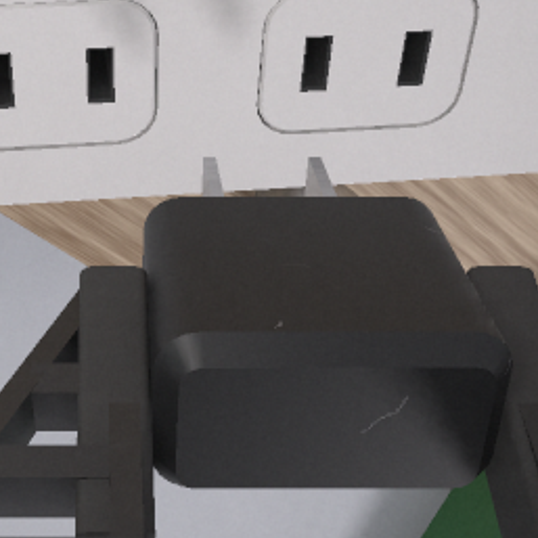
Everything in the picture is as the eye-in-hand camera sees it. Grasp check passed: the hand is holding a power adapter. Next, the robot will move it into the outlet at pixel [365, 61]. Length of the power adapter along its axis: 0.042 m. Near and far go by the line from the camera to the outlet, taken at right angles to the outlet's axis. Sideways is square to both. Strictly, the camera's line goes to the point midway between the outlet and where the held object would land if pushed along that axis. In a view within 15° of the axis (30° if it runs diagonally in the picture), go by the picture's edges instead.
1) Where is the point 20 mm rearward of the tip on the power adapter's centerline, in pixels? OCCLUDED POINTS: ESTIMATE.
[288, 276]

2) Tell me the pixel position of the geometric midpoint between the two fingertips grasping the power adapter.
[299, 288]

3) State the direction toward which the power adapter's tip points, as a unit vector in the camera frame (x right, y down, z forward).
[0.00, -0.42, 0.91]

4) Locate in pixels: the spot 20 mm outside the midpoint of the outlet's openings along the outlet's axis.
[419, 158]

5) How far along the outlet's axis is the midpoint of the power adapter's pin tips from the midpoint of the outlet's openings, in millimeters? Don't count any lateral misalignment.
11 mm

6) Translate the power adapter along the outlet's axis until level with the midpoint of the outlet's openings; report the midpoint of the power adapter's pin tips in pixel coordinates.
[243, 127]

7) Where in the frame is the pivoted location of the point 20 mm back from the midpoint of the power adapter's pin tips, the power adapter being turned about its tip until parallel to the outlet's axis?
[299, 297]

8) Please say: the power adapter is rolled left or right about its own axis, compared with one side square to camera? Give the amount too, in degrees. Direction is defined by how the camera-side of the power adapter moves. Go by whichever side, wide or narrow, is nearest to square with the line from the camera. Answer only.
17° right

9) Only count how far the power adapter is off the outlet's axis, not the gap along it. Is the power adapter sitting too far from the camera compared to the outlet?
Yes

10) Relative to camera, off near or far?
Far

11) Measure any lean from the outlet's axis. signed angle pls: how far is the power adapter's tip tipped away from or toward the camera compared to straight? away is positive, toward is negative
+10°

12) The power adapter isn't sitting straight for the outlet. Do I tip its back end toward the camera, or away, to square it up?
Away

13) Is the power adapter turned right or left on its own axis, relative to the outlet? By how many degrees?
1° right

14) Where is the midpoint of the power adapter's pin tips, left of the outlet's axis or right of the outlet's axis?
Left

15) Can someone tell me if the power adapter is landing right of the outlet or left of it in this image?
It's landing left of it.
